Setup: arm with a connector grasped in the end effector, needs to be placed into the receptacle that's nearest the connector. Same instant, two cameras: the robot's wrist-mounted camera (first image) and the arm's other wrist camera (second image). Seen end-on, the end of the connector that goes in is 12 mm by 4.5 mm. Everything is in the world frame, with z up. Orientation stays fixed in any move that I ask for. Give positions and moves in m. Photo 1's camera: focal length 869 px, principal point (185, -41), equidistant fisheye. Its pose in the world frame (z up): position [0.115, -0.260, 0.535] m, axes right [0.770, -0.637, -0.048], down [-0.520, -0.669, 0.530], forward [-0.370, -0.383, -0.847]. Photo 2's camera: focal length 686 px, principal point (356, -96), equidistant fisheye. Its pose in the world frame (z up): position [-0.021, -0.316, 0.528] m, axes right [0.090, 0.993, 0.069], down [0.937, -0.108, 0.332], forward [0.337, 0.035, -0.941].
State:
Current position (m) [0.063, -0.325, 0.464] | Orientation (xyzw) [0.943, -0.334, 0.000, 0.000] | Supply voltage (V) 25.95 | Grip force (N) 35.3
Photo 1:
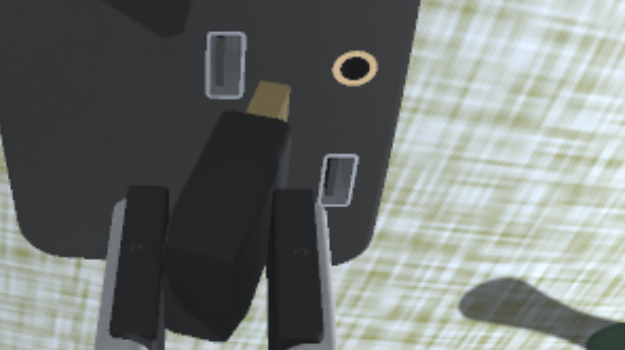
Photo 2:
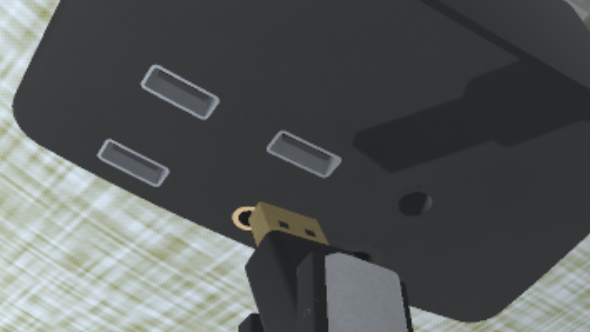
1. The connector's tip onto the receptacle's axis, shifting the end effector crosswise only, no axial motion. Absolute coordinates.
[0.058, -0.320, 0.464]

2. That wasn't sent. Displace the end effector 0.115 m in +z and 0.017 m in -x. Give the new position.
[0.046, -0.325, 0.579]
